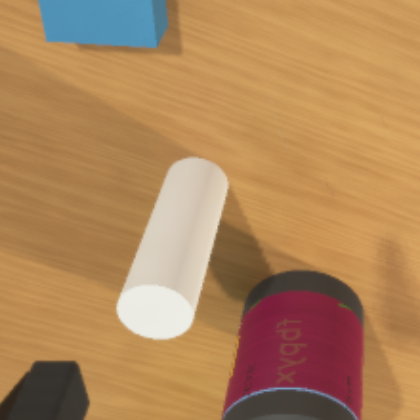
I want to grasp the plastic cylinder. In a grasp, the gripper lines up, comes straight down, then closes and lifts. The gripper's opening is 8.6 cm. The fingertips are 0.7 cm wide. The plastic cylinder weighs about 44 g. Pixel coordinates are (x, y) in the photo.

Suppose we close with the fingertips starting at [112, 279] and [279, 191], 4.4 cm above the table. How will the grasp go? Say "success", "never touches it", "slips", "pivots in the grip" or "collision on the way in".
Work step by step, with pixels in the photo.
Way in: clear.
The fingers overlap it by 3.8 cm from their tips.
Width at the pads: 2.8 cm
Once gripped, the pads press on it head-on.
Weight: about 44 g
Center of mass: [178, 241], 0.0 cm horizontally from the middle of where it's gripped
The pads can hold that.
Answer: success
